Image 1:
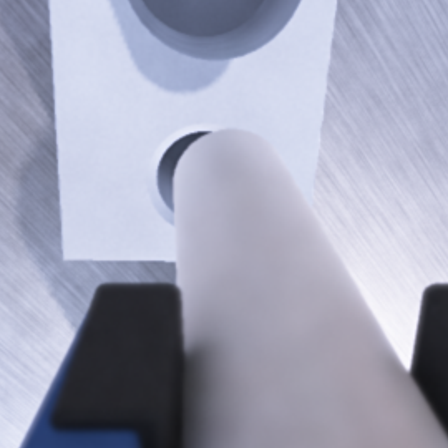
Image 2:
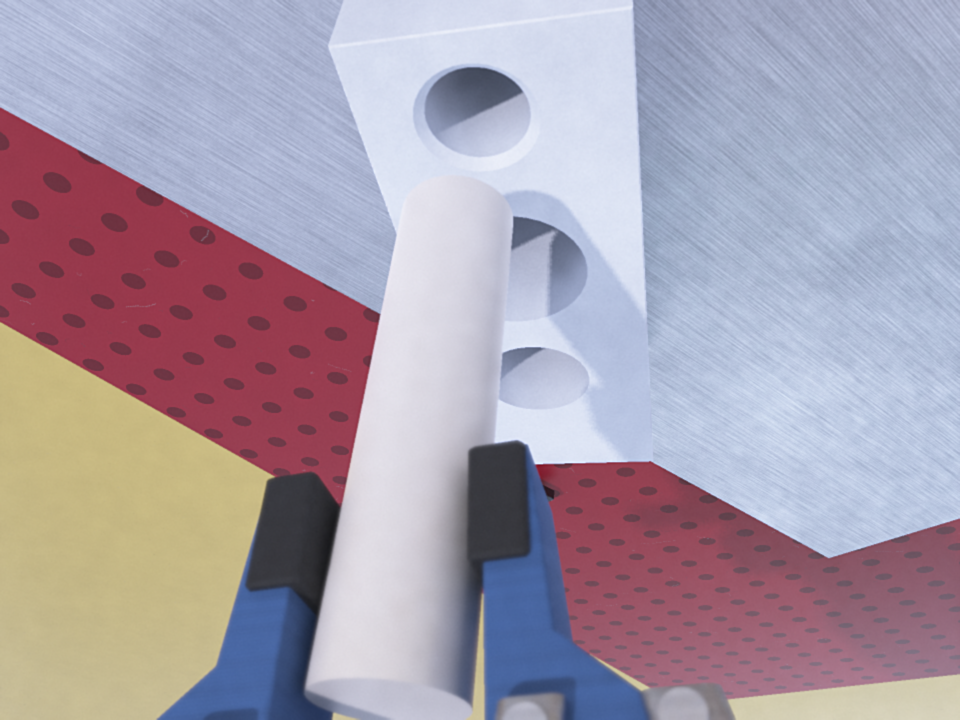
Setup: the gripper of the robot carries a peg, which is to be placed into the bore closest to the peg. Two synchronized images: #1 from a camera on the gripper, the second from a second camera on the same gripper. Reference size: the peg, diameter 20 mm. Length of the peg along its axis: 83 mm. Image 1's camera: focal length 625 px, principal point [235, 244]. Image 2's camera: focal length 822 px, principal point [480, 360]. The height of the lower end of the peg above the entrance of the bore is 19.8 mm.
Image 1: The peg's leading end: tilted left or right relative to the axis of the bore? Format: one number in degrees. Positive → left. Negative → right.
0

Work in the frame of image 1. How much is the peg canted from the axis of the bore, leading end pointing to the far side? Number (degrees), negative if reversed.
0

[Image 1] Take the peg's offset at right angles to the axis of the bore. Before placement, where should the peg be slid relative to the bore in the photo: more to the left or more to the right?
It should be slid more to the left.

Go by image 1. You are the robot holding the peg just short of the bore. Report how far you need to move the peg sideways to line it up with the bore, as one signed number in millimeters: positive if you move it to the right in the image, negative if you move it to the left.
-4.5 mm

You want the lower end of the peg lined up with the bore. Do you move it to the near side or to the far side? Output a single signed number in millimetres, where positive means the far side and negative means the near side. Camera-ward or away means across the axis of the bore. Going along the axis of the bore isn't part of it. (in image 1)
5.1

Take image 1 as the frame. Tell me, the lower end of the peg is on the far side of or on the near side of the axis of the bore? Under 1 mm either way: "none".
near side
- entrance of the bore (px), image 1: [205, 181]
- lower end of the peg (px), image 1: [230, 185]
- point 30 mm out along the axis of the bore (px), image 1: [216, 240]
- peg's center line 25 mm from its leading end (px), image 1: [247, 243]
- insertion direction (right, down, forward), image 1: [-0.10, -0.41, 0.91]
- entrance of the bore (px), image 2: [476, 120]
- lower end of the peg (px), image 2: [457, 218]
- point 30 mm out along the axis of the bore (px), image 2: [461, 232]
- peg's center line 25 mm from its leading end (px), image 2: [442, 325]
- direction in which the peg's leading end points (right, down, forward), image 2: [0.08, -0.79, 0.60]
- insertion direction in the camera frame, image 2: [0.08, -0.79, 0.60]
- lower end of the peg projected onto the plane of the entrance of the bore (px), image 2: [467, 148]
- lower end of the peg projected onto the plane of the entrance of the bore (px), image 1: [221, 153]
